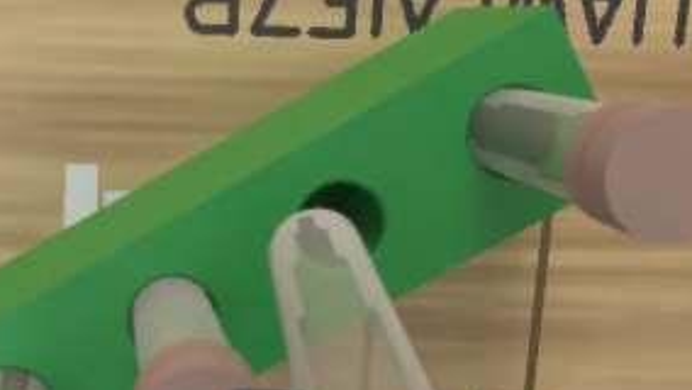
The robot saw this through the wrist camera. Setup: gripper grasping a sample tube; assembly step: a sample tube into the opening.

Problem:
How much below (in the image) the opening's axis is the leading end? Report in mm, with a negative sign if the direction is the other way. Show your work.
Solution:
Leading end at [315, 252], opening at [341, 227]
Gap along the axis ≈ 22.4 mm
Pushed straight in, it lands at [289, 226]
Its miss has a component of 1.2 px up in the image
Scale that way ≈ 6.76 px/mm
Offset = 1.2 / 6.76 = 0.2 mm
=> -0.2
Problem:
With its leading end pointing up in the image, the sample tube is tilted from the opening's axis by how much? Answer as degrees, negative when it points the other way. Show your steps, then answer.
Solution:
Leading end at [315, 252]
30 mm back along its center line: [339, 325]
If it were straight, that would be at [361, 300]
The difference has a component of 25.2 px down in the image
At about 8.96 px/mm, that's 25.2 / 8.96 = 2.8 mm
Its rear end leans asin(2.8 / 30) = 5° that way, so its leading end points up in the image
=> 5
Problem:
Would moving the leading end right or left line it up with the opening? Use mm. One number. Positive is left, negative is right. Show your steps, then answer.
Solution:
Leading end at [315, 252], opening at [341, 227]
Gap along the axis ≈ 22.4 mm
Pushed straight in, it lands at [289, 226]
Its miss has a component of 51.5 px left
Scale that way ≈ 6.76 px/mm
Offset = 51.5 / 6.76 = 7.6 mm
=> -7.6
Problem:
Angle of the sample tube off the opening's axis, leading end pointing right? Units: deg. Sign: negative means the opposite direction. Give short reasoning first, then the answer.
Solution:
Leading end at [315, 252]
30 mm back along its center line: [339, 325]
If it were straight, that would be at [361, 300]
The difference has a component of 20.5 px left
At about 9.09 px/mm, that's 20.5 / 9.09 = 2.3 mm
Its rear end leans asin(2.3 / 30) = 4° that way, so its leading end points right
=> 4
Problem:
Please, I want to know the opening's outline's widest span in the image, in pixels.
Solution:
89 px
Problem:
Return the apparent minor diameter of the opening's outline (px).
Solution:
84 px
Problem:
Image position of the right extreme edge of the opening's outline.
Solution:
[384, 227]
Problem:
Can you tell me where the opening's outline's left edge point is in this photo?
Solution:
[297, 227]
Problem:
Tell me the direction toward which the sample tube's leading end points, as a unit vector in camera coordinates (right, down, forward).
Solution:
[0.04, -0.35, 0.94]
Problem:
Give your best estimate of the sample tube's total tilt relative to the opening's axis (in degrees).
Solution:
7°
